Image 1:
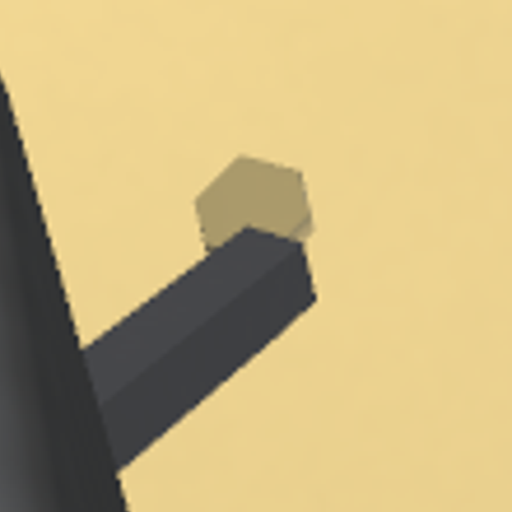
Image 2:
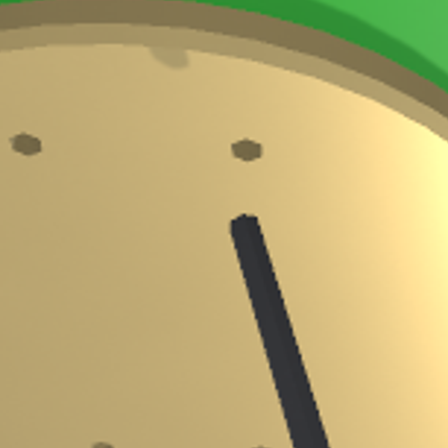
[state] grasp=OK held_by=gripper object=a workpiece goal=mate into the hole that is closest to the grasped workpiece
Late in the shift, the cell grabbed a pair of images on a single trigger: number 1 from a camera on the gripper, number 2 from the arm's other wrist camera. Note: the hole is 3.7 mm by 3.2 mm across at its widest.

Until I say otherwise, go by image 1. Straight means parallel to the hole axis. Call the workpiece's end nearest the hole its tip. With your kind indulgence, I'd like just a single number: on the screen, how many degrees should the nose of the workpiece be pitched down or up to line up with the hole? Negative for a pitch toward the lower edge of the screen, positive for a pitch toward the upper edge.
-5°
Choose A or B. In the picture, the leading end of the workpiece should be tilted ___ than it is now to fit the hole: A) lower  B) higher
A
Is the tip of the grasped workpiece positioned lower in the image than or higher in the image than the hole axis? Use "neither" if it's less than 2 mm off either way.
neither
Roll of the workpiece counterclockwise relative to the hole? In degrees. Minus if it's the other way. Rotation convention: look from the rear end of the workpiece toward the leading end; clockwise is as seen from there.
0
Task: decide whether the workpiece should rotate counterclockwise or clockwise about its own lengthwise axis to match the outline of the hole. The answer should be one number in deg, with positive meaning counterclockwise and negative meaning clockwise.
0
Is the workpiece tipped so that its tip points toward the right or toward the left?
Its tip points toward the right.
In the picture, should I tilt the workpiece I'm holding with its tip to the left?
Yes
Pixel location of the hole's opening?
(254, 215)
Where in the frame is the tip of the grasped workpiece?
(262, 281)
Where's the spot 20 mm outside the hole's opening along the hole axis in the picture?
(283, 315)
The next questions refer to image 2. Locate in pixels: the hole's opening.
(247, 150)
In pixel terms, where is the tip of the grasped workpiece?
(243, 222)
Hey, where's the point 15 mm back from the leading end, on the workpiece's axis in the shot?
(280, 346)
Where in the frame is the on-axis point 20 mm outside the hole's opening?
(233, 306)
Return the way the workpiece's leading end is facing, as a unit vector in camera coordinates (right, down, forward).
[-0.27, -0.72, 0.64]
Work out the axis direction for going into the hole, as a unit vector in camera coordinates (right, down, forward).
[0.02, -0.74, 0.68]
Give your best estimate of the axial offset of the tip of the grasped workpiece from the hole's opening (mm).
10.2
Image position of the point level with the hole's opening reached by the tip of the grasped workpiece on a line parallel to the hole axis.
(249, 147)
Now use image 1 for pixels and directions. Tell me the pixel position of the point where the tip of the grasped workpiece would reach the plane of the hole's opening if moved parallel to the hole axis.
(249, 233)
